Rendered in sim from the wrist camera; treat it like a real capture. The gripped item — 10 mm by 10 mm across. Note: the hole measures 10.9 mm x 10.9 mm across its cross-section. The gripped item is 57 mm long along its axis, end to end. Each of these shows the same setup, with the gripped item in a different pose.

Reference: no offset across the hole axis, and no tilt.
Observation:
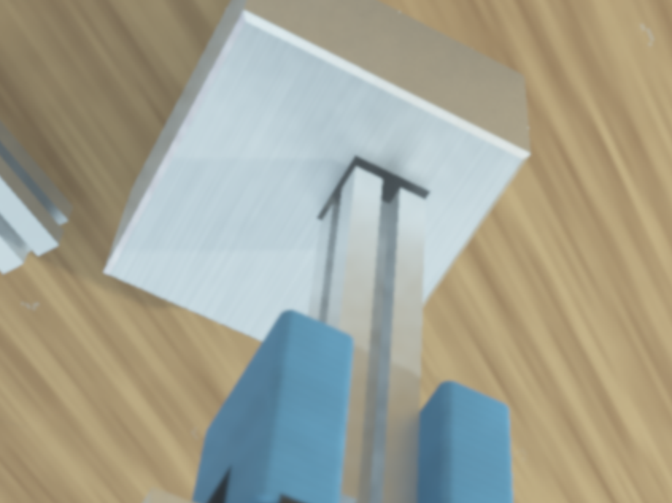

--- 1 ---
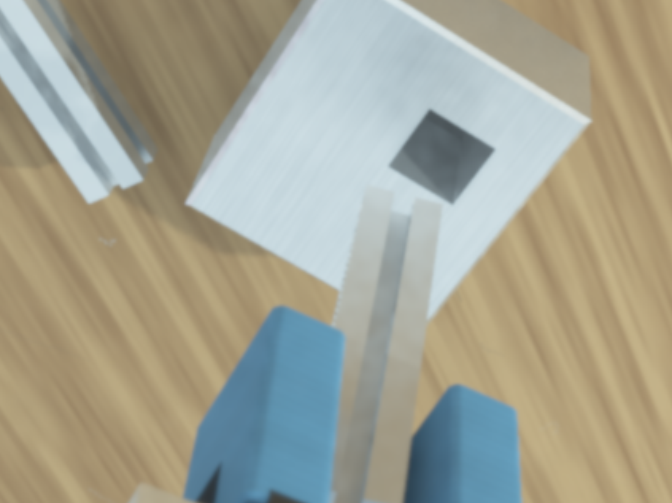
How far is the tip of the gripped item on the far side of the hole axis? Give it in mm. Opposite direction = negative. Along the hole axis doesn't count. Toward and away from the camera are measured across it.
0.8

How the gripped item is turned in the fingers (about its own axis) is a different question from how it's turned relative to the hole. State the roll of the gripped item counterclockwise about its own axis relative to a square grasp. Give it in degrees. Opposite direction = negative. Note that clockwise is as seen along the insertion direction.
15

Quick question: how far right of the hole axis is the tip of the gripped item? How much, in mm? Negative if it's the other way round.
-4.5

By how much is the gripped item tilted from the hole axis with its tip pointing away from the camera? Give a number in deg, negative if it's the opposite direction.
0
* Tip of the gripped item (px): (395, 226)
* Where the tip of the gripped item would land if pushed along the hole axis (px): (408, 157)

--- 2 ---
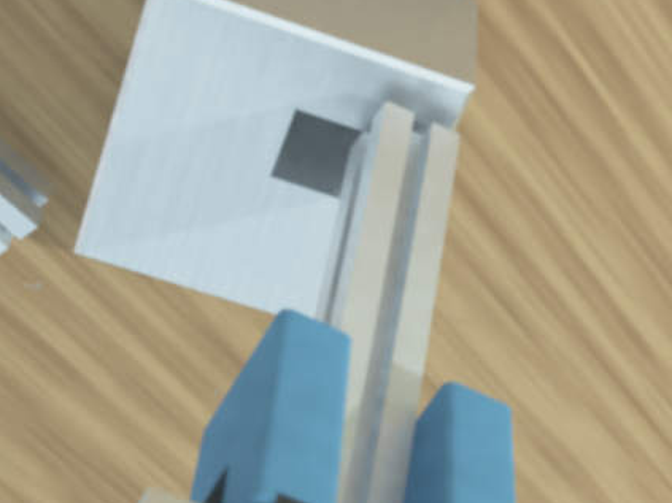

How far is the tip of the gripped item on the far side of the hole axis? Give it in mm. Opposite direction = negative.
-4.9

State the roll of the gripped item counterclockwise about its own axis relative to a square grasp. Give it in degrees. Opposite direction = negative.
0

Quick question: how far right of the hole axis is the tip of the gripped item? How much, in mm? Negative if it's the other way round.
9.6

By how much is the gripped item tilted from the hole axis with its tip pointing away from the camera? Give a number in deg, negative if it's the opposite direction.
-13
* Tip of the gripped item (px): (404, 141)
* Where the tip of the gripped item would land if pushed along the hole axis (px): (405, 135)

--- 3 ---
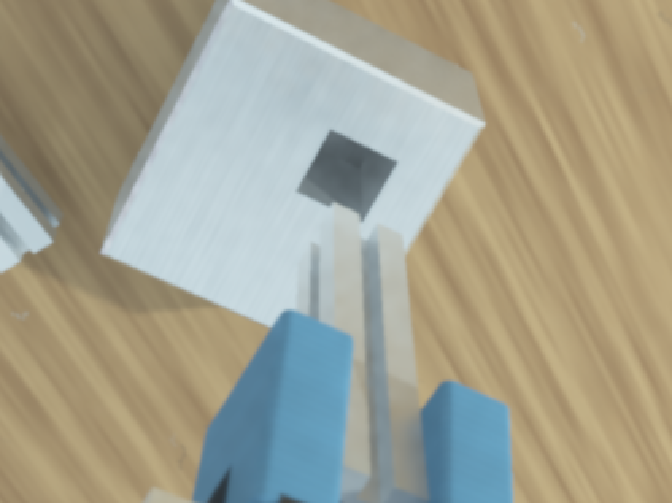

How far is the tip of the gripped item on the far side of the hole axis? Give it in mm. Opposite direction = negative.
-0.2

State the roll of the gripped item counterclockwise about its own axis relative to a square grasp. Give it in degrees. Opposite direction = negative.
0

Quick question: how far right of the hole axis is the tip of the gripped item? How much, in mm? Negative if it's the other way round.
0.1

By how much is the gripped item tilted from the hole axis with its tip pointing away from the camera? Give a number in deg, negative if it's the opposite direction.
0
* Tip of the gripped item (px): (350, 249)
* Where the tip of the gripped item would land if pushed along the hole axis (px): (347, 175)

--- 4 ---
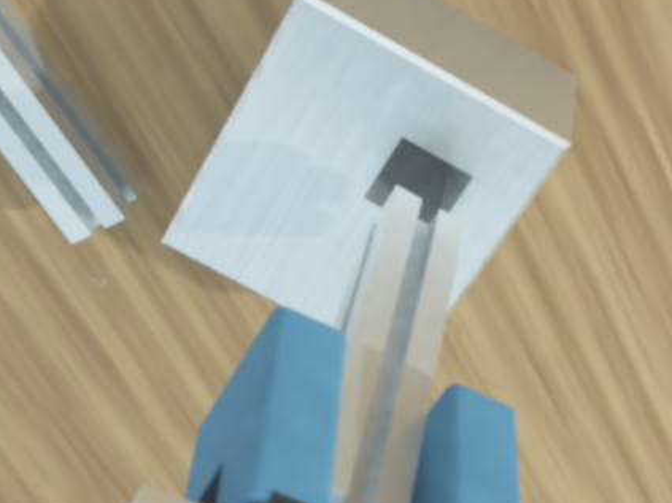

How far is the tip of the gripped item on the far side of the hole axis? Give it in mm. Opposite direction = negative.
1.3

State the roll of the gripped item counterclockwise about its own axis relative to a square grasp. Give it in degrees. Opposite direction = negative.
0

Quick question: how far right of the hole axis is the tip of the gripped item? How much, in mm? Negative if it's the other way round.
0.7

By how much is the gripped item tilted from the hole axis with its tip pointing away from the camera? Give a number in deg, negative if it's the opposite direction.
0
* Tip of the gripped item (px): (412, 232)
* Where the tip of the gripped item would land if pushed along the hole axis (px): (421, 197)

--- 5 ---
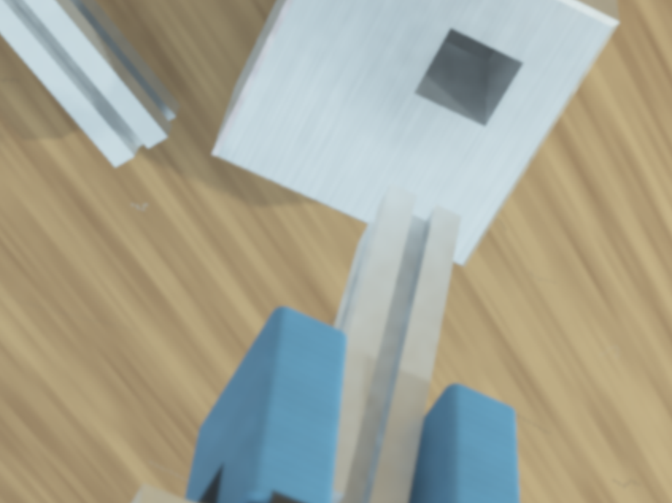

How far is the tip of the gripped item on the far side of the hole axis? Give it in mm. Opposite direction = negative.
12.8

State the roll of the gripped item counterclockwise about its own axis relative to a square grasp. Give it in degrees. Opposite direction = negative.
4

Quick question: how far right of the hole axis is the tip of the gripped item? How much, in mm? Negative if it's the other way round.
-5.9

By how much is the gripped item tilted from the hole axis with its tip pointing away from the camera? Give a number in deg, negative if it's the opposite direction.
1
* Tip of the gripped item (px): (409, 229)
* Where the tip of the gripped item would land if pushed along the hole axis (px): (417, 157)
